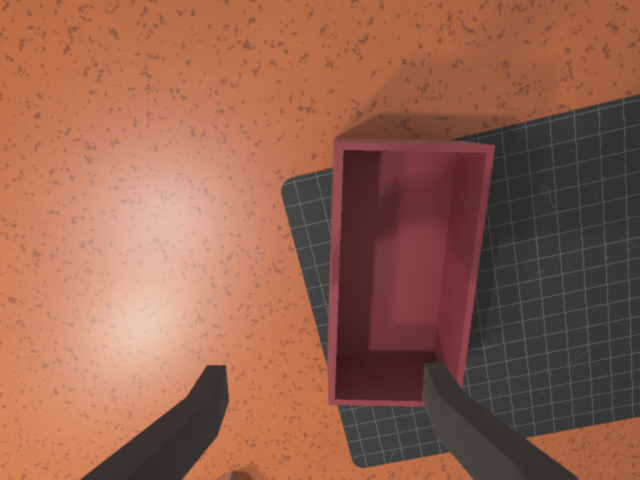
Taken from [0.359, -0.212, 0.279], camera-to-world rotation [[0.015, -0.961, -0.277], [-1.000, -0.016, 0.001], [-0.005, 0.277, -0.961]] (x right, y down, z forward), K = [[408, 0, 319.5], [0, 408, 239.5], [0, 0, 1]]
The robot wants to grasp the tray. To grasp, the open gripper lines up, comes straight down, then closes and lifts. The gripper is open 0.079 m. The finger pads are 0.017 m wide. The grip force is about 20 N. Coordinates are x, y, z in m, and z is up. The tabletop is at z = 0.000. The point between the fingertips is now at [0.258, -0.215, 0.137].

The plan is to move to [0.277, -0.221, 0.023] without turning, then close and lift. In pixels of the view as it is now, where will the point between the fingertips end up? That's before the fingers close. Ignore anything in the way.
[333, 252]

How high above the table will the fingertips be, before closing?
0.023 m

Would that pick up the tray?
Yes.
